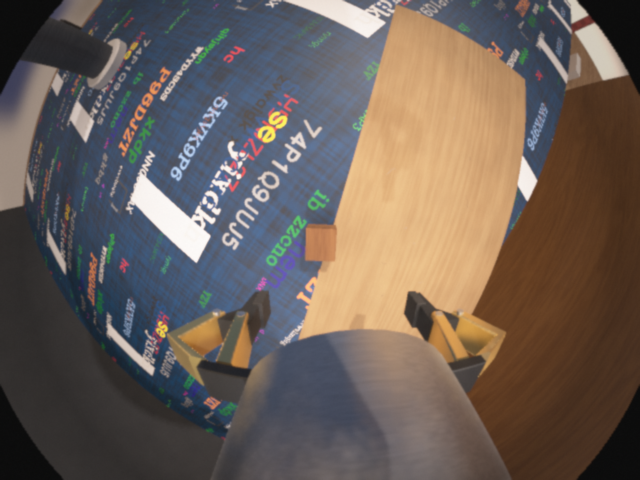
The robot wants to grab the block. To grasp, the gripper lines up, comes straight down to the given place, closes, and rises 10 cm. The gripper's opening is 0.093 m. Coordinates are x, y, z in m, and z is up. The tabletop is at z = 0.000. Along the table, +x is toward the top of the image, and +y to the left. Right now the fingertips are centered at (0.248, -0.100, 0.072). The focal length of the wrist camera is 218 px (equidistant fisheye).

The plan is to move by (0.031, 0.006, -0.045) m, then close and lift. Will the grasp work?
No.

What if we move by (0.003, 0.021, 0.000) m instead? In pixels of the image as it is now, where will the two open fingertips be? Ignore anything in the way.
(241, 297) and (377, 300)

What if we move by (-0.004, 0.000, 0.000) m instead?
(270, 307) and (404, 307)

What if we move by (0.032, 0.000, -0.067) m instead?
(285, 235) and (385, 237)

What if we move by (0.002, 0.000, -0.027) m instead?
(278, 283) and (395, 284)
